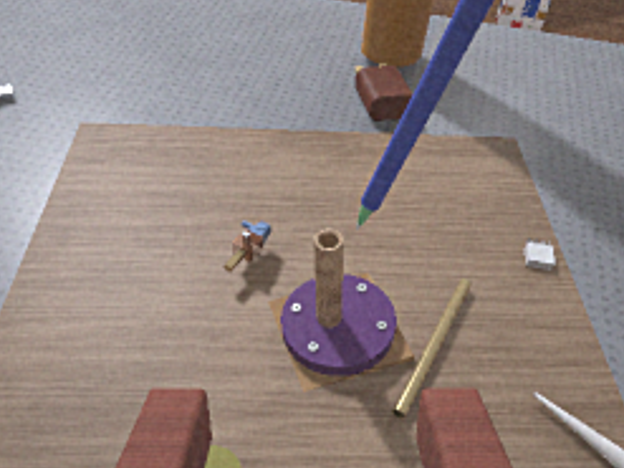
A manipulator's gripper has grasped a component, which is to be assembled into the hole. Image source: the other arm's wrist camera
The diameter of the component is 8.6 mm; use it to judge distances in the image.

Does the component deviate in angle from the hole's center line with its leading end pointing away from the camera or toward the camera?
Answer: Away
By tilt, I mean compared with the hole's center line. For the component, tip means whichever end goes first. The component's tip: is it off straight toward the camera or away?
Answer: Away, by 5°.
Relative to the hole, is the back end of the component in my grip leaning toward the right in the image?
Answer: Yes
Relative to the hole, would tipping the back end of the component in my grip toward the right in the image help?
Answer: No
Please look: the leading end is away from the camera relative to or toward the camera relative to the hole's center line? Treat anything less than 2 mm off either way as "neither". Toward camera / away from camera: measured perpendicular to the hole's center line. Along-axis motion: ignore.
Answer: Toward
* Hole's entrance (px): (329, 239)
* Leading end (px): (356, 228)
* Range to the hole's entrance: 25.3 cm
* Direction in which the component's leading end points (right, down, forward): [-0.26, 0.48, 0.84]
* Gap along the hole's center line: 11.4 mm
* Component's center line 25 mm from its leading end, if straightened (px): (359, 184)
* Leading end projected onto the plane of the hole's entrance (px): (355, 246)
